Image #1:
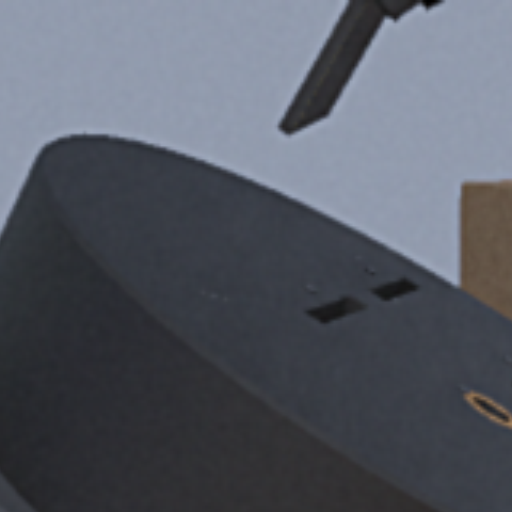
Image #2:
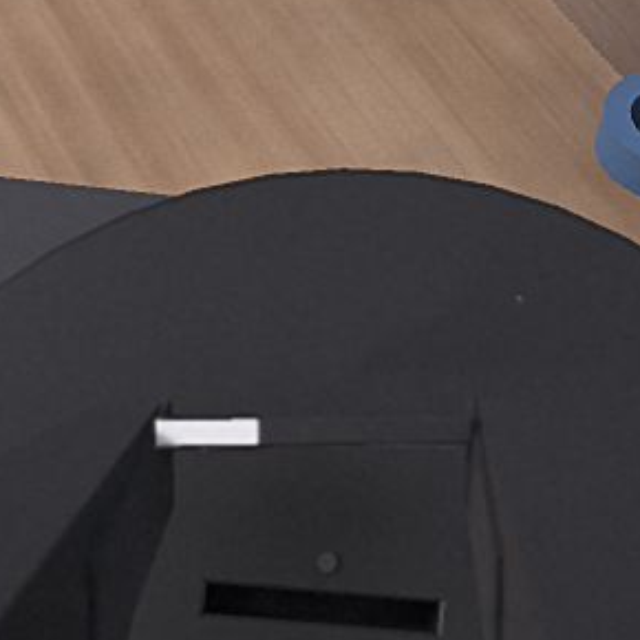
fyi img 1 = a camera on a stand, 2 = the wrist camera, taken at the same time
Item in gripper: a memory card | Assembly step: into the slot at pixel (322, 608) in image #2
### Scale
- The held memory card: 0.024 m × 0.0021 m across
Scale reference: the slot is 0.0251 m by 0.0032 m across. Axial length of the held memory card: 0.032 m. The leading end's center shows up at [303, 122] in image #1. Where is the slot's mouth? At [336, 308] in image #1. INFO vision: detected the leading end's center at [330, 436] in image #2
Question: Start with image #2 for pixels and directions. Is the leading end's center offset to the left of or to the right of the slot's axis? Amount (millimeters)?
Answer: 0.2 mm right

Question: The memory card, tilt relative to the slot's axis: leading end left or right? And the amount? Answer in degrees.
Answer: 3 degrees right

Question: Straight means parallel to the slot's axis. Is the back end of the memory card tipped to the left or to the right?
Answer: left

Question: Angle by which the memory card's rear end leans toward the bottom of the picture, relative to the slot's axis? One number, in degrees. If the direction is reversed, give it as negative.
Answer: +2

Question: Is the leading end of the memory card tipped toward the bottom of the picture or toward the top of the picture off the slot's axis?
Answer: up

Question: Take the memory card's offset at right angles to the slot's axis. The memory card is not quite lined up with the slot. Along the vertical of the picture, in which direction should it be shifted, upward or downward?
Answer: Downward

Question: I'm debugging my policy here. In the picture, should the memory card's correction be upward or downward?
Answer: Downward

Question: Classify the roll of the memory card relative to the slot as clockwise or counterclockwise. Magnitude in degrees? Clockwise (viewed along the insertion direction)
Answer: 6 degrees counterclockwise
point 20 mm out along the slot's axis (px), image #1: [406, 184]
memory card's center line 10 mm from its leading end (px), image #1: [339, 58]
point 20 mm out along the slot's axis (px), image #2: [326, 620]
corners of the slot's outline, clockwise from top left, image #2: [206, 582], [440, 602], [438, 633], [202, 613]
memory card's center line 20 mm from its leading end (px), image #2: [321, 433]
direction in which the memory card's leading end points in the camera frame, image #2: [-0.05, 0.13, 0.99]
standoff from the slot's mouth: 19.6 mm
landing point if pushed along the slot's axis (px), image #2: [326, 446]
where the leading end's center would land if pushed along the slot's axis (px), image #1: [237, 245]
